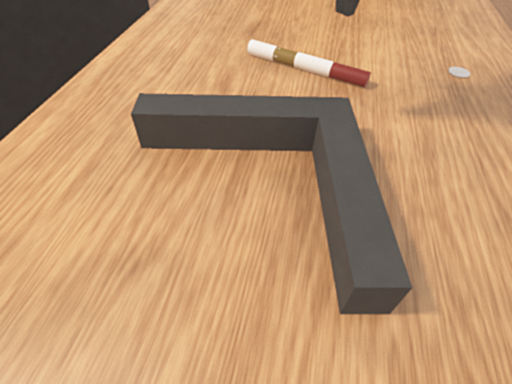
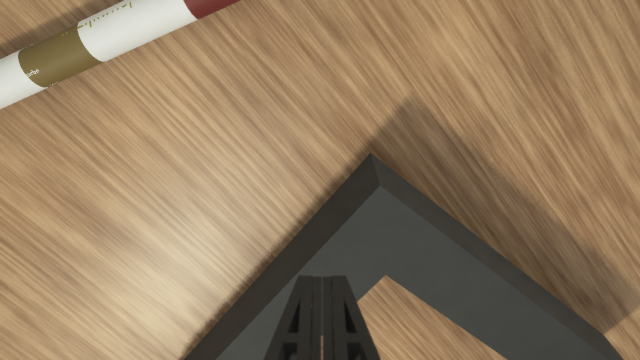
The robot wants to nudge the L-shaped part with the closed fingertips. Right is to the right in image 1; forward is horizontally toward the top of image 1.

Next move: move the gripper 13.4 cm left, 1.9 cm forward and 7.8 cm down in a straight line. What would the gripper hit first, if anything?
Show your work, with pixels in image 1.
Path of the gripper's tip: [344, 13] to [179, 90]
Height above the table: 9.3 cm to 1.6 cm
Nothing is in the way.
Answer: Nothing
